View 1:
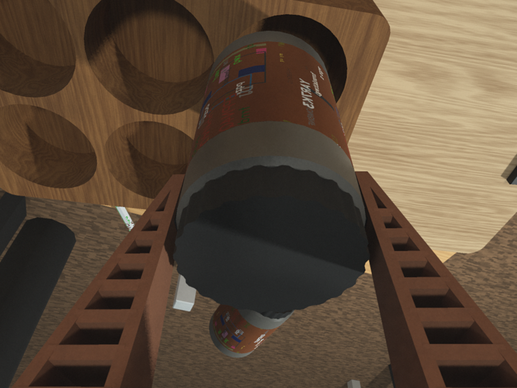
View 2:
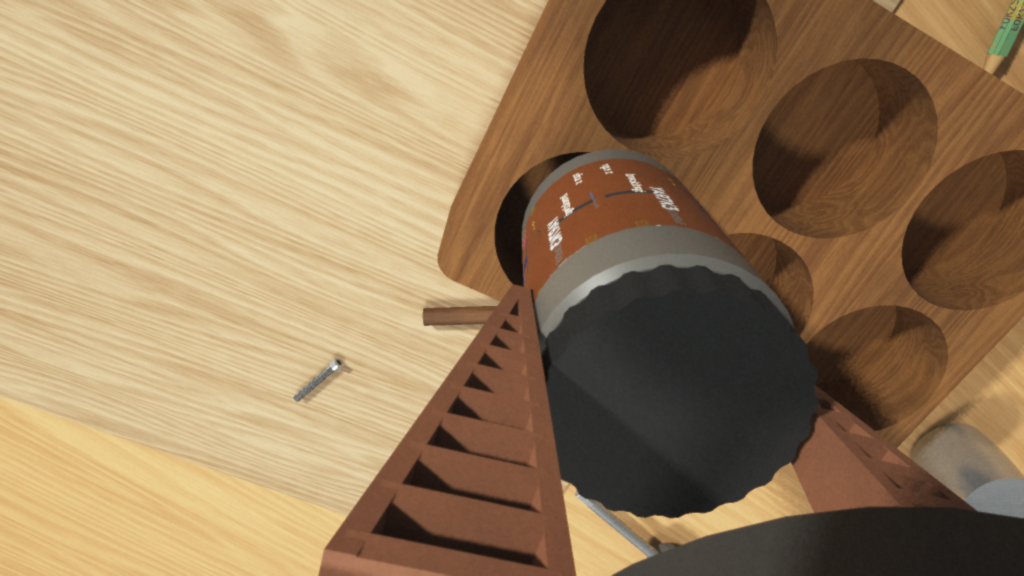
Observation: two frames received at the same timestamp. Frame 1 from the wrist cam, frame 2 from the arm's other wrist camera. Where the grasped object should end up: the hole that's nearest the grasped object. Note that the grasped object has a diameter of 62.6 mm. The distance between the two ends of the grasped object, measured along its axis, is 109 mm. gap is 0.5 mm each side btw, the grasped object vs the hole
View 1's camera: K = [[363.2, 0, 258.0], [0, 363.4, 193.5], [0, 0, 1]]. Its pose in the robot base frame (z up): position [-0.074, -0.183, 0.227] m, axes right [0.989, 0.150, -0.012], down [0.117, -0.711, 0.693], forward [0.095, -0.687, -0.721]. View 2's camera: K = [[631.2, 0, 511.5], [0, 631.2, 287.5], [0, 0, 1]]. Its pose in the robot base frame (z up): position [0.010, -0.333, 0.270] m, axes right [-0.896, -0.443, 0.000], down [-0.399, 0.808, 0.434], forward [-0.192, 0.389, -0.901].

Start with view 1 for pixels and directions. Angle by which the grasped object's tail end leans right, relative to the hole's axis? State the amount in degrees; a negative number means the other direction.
0

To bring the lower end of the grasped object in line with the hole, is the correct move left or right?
Right

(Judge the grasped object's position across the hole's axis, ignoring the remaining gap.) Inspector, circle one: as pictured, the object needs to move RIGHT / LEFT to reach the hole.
Right

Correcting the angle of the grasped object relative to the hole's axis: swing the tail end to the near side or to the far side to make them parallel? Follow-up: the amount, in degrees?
0 degrees

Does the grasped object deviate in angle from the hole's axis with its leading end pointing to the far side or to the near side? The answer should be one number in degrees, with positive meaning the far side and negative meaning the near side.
0

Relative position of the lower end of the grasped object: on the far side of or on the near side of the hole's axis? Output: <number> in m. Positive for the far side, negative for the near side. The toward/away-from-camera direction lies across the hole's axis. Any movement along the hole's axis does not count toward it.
+0.005

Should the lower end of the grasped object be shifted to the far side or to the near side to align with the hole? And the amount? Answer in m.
Near side, 0.005 m
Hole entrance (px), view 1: (284, 79)
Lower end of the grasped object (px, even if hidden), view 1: (268, 91)
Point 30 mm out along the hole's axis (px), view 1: (287, 110)
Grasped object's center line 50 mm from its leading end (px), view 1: (269, 148)
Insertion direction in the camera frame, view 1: [0.01, -0.69, 0.72]
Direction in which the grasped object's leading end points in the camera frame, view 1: [0.01, -0.69, 0.72]
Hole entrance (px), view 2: (579, 236)
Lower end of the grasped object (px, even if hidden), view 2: (606, 232)
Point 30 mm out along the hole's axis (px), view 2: (588, 269)
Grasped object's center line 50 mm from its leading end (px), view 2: (629, 292)
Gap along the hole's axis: 0.002 m
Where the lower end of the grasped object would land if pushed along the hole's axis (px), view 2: (605, 230)
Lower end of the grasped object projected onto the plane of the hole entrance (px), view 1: (268, 88)

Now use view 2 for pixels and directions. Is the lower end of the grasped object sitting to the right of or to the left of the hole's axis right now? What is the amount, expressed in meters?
Right, 0.010 m

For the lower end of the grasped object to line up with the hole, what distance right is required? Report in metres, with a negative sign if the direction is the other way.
-0.010
